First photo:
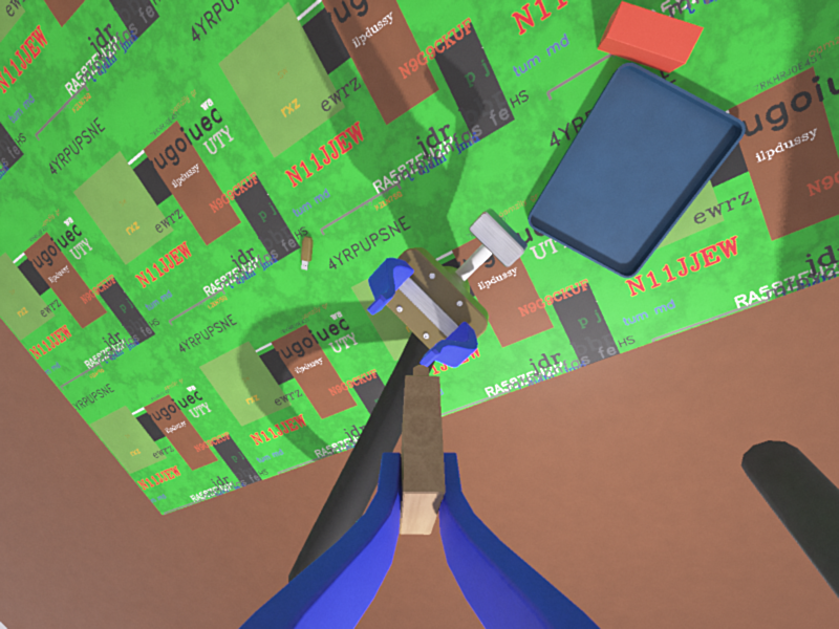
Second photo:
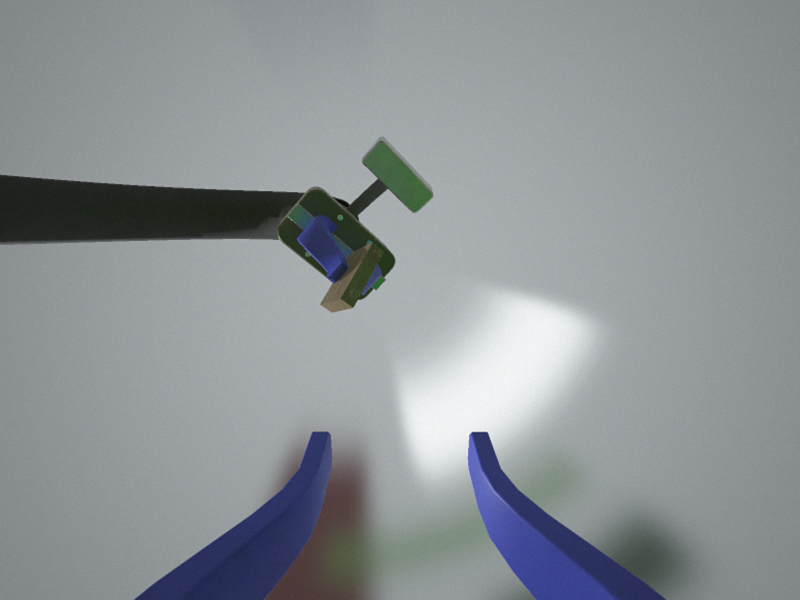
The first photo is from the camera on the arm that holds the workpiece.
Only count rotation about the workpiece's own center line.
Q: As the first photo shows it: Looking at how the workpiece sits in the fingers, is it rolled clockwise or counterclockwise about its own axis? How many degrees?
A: clockwise, 3°
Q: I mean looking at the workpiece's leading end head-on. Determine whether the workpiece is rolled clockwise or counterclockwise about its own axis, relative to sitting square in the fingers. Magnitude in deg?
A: counterclockwise, 3°
